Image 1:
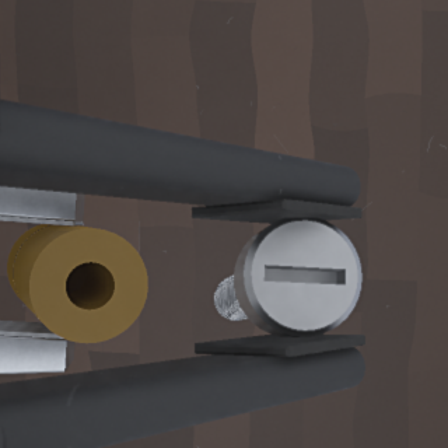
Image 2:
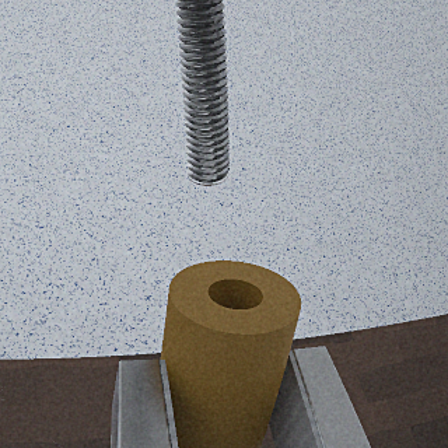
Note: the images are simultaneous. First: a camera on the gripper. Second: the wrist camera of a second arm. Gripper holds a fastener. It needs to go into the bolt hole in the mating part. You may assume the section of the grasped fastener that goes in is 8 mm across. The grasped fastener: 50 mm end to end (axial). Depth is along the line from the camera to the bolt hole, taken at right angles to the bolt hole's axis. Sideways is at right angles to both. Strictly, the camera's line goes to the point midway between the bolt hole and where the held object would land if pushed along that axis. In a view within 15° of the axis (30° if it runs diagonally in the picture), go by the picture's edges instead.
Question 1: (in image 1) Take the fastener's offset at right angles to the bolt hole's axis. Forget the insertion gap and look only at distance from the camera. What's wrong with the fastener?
Too far from the camera.
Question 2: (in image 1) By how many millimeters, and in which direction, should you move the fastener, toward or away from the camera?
22.7 mm toward the camera
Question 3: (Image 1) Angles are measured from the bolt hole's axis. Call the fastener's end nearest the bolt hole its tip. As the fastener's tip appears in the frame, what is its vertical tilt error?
Tip tilted down
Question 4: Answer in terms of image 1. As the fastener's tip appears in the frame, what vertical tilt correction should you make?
Tip tilted up
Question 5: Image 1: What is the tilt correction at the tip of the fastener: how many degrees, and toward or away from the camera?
12° toward the camera
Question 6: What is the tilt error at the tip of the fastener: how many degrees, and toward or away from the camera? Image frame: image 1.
12° away from the camera
